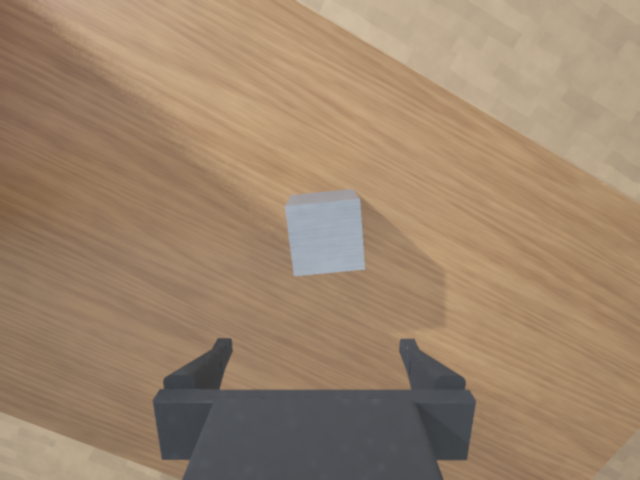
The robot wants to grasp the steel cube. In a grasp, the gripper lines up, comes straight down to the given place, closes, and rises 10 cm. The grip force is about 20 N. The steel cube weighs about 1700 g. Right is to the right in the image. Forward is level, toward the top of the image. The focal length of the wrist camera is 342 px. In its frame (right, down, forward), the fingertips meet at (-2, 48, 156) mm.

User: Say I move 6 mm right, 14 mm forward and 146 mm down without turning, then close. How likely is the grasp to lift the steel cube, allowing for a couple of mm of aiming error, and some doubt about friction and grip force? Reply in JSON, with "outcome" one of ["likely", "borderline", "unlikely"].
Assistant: {"outcome": "borderline"}

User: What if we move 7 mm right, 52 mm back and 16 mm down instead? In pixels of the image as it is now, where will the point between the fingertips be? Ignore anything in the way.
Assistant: (329, 412)

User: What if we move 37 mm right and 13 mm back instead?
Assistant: (395, 370)

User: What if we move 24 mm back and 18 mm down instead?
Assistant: (316, 364)

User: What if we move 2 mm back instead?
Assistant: (316, 349)

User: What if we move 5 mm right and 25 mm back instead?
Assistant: (326, 390)

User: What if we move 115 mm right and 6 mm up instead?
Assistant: (576, 352)

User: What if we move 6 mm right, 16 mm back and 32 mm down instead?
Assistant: (327, 336)

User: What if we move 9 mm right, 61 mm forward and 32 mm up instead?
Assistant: (343, 233)
